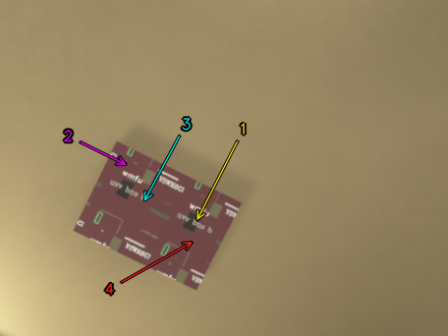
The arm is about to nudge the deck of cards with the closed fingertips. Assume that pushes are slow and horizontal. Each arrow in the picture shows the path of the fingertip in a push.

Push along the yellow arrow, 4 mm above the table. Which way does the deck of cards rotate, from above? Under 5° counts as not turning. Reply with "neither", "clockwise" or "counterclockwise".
clockwise
